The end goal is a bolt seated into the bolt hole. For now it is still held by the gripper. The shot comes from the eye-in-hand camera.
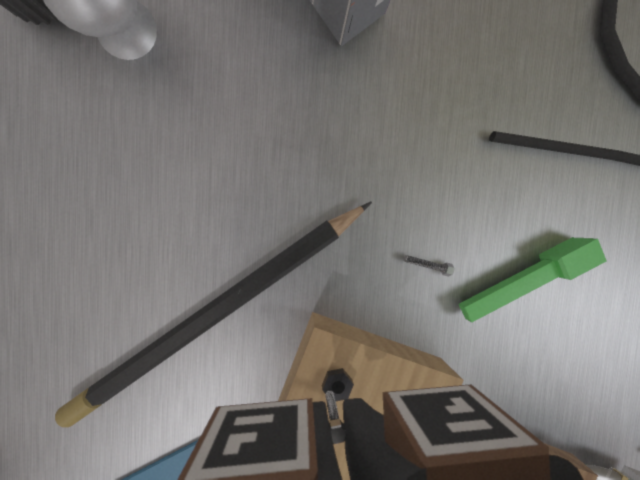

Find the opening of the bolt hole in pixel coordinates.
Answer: [338, 387]
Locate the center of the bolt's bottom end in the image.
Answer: [329, 394]
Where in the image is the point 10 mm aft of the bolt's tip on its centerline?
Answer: [333, 413]
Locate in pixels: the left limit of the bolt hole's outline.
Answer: [331, 389]
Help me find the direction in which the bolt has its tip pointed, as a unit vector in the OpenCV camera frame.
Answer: [-0.06, 0.02, 1.00]
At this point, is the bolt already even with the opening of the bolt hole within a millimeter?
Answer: yes
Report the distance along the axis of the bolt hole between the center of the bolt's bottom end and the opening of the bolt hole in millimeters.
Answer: 0.2 mm
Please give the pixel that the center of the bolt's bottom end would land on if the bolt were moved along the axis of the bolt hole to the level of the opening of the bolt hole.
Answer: [329, 394]
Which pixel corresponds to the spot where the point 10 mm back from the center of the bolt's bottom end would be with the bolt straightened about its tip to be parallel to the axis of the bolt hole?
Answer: [333, 416]
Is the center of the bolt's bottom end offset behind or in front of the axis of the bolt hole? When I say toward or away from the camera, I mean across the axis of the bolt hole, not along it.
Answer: behind
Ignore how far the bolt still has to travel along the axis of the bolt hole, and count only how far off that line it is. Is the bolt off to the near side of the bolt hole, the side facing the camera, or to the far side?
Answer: far
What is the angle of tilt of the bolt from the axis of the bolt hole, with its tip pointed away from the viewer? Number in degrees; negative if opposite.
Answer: 4.7
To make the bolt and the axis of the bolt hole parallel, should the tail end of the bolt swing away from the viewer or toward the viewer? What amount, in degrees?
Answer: 4.7 degrees away
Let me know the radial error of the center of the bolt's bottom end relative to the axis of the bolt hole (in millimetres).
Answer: 3.7
